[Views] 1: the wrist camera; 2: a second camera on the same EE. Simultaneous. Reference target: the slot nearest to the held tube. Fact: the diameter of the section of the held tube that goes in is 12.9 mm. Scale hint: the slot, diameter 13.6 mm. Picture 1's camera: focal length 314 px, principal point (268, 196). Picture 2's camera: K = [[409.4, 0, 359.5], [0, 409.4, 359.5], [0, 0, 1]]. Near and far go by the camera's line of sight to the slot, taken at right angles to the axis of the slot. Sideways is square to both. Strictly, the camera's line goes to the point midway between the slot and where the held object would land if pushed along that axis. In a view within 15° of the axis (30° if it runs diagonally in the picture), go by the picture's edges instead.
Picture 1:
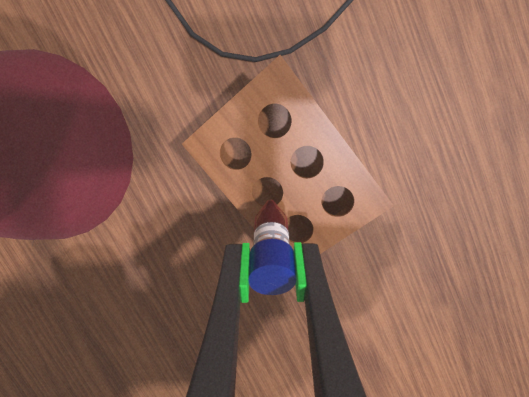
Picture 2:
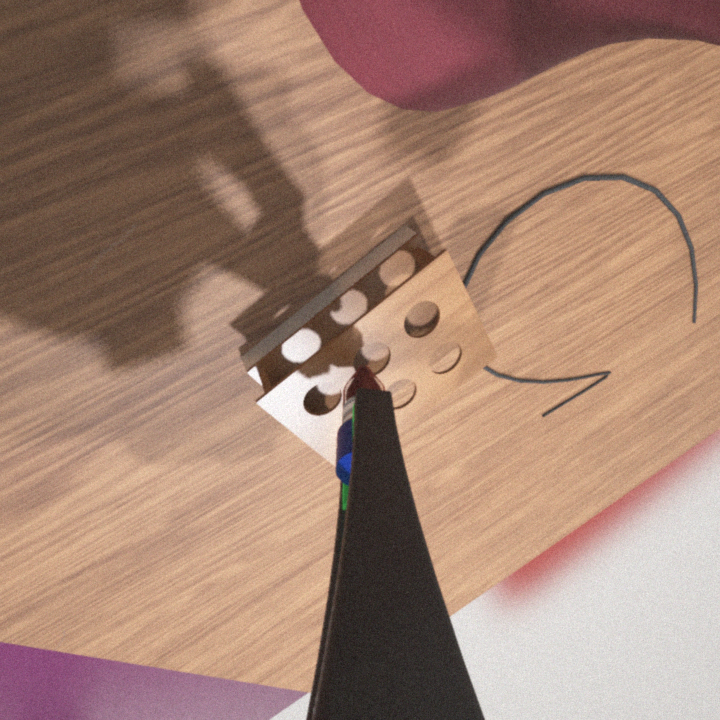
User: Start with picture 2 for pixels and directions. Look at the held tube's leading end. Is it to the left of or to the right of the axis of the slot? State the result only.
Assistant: left
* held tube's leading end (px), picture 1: (270, 202)
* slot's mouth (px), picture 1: (267, 192)
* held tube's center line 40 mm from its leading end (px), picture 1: (272, 279)
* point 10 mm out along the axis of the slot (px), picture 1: (264, 199)
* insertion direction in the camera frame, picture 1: [0.12, -0.29, 0.95]
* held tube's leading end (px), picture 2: (363, 368)
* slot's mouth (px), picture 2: (372, 359)
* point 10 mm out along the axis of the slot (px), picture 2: (385, 376)
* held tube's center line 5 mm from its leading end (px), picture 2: (363, 378)
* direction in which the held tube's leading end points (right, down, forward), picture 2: [-0.01, -0.61, 0.79]
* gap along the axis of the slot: 2.0 mm
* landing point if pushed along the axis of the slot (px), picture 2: (361, 365)
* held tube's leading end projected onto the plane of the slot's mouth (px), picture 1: (271, 200)

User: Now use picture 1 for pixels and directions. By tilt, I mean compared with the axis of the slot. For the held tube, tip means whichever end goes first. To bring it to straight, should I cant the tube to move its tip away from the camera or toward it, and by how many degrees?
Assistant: Tip away from the camera, 17°

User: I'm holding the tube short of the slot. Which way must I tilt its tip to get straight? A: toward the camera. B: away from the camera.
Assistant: B
